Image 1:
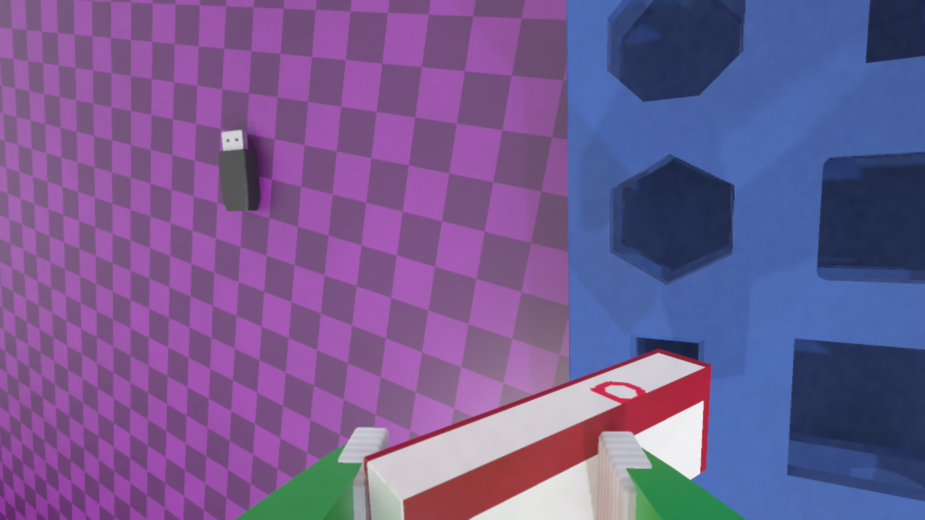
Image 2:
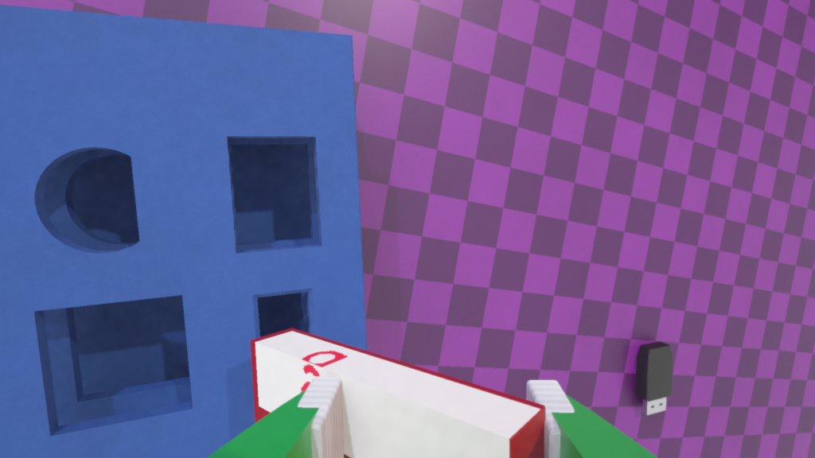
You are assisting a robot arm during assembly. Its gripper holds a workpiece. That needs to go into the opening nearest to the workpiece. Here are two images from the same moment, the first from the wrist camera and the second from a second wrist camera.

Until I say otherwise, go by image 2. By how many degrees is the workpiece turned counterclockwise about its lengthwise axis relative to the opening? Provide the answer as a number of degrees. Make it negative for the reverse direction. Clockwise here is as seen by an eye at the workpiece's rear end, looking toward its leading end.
-1.2
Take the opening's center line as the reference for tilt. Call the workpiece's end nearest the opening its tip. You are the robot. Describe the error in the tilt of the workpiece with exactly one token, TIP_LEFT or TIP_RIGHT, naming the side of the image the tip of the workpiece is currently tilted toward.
TIP_LEFT
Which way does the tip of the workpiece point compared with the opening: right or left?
Left
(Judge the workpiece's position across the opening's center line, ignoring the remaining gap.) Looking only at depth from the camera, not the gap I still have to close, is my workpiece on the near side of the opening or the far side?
It's on the far side.
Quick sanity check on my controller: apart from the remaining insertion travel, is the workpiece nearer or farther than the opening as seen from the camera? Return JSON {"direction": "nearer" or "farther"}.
{"direction": "farther"}
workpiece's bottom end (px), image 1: (682, 407)
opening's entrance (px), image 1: (665, 390)
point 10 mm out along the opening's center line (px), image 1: (661, 406)
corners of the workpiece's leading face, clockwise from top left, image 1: (659, 348), (712, 364), (706, 468), (656, 444)
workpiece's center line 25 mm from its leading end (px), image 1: (605, 445)
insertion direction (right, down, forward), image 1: [0.45, -0.14, 0.88]
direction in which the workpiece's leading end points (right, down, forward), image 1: [0.83, -0.12, 0.55]
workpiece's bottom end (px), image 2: (273, 377)
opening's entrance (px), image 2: (286, 337)
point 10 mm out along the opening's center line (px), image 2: (289, 349)
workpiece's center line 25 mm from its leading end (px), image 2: (336, 406)
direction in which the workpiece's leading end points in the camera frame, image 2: [-0.76, -0.03, 0.65]
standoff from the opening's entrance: 17.7 mm
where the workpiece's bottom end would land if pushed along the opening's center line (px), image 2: (270, 353)
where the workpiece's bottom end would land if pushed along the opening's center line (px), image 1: (686, 378)
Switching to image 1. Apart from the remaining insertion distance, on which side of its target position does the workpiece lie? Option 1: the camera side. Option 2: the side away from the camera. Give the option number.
1
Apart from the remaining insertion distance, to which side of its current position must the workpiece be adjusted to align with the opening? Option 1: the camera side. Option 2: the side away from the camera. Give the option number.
2
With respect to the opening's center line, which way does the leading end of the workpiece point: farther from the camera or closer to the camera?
closer
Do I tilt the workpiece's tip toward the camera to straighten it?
No.
